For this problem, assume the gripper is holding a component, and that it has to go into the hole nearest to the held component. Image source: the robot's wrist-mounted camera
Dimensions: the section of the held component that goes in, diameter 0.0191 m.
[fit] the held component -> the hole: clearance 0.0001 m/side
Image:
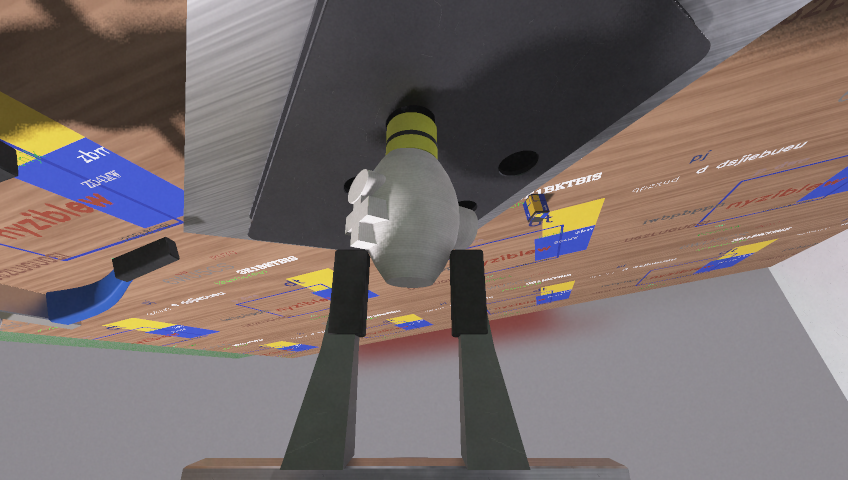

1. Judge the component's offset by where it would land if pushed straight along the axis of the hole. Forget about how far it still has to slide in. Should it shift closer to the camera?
No

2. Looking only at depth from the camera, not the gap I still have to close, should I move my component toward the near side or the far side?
Toward the far side.

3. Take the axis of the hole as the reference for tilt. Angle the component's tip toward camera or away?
away

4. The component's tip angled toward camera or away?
toward

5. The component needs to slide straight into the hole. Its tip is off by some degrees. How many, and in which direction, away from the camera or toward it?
4 degrees, toward the camera.

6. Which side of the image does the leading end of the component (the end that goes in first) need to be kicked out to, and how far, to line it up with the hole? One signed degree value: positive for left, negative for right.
8°

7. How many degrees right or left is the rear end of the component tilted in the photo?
8° left.

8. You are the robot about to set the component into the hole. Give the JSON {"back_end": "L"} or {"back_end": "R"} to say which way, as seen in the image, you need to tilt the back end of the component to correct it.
{"back_end": "R"}
